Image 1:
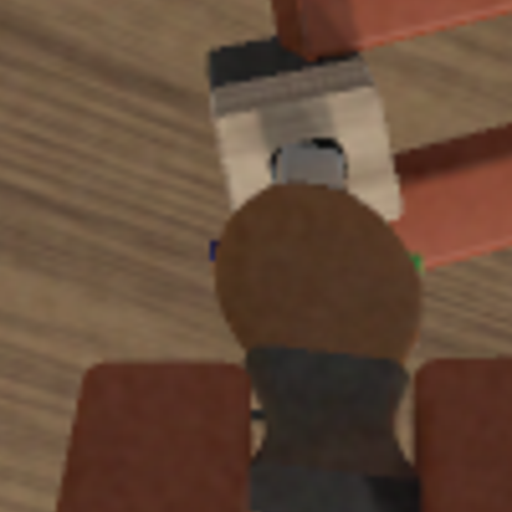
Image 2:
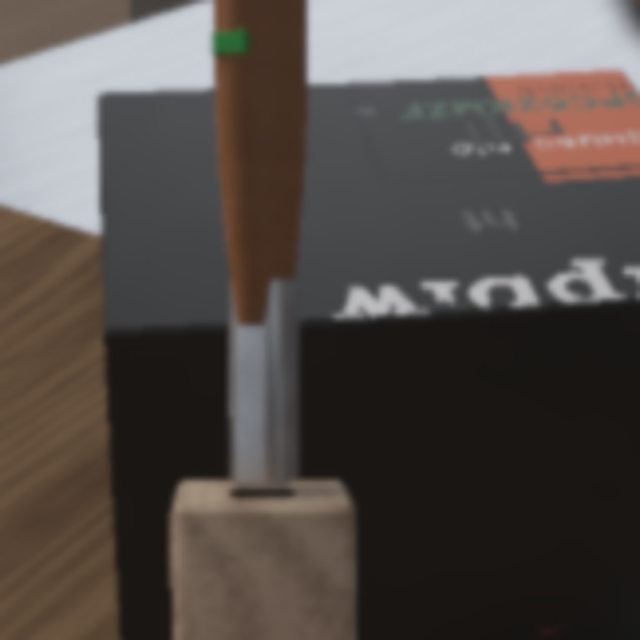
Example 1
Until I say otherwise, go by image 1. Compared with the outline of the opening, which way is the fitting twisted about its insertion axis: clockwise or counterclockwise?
It's twisted clockwise.

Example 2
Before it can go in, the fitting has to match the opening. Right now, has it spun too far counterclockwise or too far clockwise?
clockwise

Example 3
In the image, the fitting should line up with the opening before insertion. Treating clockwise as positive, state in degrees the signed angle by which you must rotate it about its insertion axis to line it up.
-19°

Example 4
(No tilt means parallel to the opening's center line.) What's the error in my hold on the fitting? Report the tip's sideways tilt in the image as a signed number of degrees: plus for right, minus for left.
2°
